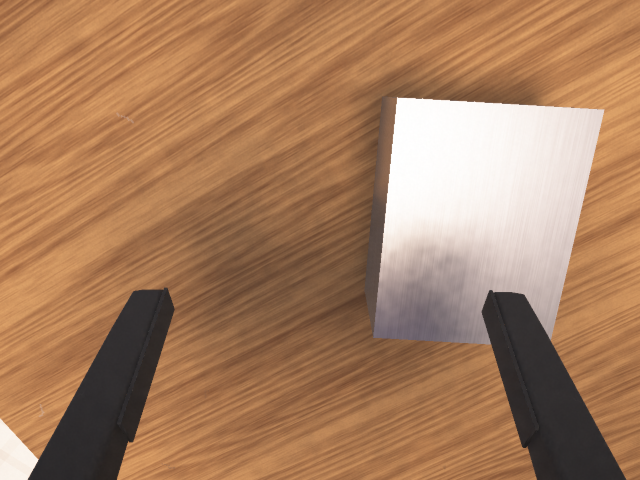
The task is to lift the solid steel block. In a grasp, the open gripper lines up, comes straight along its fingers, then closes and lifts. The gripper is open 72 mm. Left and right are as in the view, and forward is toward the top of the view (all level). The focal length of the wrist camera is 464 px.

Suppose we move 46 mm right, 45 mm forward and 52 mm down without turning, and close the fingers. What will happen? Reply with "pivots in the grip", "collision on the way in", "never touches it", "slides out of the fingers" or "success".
pivots in the grip

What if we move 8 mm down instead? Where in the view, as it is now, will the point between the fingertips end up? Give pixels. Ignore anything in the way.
(327, 286)

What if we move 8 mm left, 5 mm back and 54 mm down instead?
(304, 244)

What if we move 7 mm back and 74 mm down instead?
(327, 234)

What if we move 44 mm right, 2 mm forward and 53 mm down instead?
(459, 226)

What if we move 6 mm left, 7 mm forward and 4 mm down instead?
(303, 266)

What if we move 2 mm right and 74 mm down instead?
(331, 218)

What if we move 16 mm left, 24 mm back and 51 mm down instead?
(282, 298)

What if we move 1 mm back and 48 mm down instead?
(327, 239)
